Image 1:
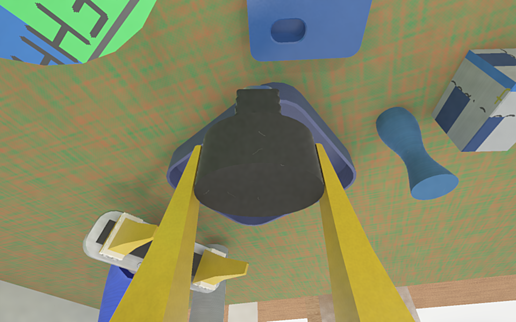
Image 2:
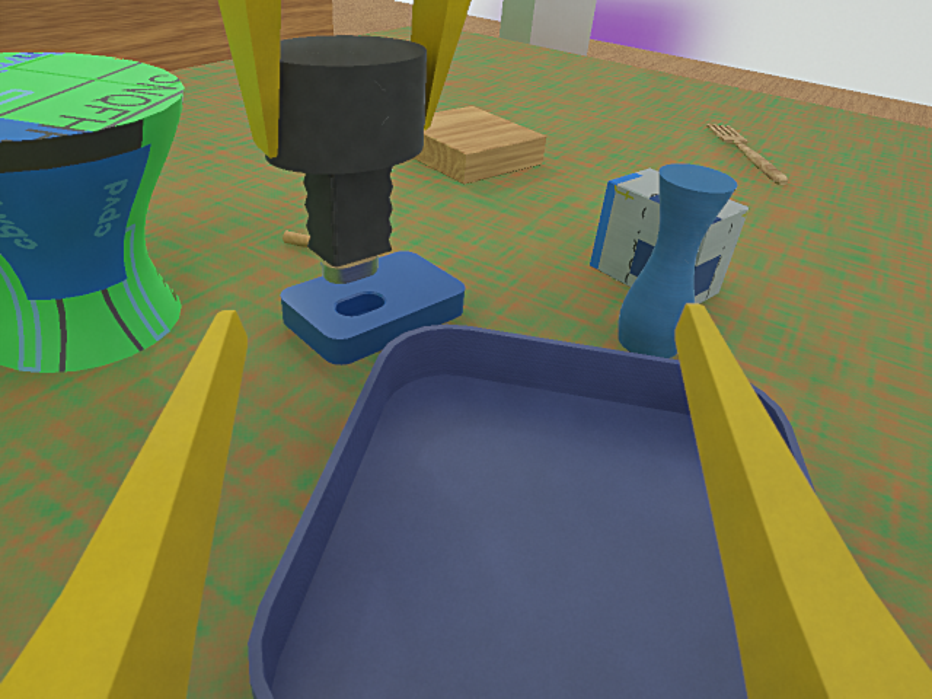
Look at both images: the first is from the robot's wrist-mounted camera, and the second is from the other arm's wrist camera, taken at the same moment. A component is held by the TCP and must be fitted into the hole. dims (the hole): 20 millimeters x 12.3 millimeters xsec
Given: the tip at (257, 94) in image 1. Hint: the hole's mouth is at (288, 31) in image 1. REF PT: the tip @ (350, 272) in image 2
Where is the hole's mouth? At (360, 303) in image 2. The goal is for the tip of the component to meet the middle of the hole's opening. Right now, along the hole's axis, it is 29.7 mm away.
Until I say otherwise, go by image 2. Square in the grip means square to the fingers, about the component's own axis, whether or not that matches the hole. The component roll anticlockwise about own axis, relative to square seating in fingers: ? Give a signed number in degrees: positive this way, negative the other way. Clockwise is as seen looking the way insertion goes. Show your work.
Across its tip, its midline runs from (326, 280) to (373, 265)
Square in the fingers, that would run from (326, 280) to (373, 265)
So it's rolled about 0°
Final answer: 0

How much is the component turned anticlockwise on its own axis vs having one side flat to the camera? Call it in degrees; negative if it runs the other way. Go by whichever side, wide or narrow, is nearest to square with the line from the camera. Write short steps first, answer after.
Across its tip, its midline runs from (326, 280) to (373, 265)
Square to the camera, that would run from (322, 272) to (378, 272)
So it's rolled about 32° anticlockwise
Final answer: 32

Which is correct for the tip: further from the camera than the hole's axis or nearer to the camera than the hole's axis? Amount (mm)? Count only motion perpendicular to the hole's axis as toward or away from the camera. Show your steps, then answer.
Image 2: tip at (350, 272), hole at (360, 303)
Image 1: tip at (257, 94), hole at (288, 31)
Let g be the gap along the axis, d the offset away from image 2's camera, and s the offset to the right in image 2
s ≈ -3.2 mm
In image 2 it looks 10.0 mm out along the axis: 0.85 g + 0.53 d = 10.0
In image 1 it looks 24.5 mm out along the axis: 0.34 g - 0.59 d + 0.73 s = 24.5
Solving: g = 29.5 mm, d = -28.5 mm
Final answer: 28.5 mm nearer

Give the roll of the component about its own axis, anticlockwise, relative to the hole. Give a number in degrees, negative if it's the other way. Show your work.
Across its tip, its midline runs from (326, 280) to (373, 265)
Matched to the hole, that would run from (326, 280) to (373, 264)
So it's rolled about 2° clockwise
Final answer: -2

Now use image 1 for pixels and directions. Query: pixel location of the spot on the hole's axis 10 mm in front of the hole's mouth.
(290, 38)

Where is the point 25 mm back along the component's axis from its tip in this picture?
(258, 122)

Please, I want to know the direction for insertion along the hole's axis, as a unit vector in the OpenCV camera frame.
[-0.01, -0.73, 0.69]

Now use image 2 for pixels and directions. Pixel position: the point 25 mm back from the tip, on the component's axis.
(348, 199)

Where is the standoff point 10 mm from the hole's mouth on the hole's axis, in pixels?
(360, 280)

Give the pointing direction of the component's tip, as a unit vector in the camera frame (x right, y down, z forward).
[-0.08, 0.81, 0.58]

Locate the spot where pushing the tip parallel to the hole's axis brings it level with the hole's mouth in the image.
(352, 346)

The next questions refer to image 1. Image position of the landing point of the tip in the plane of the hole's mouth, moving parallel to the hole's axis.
(257, 69)
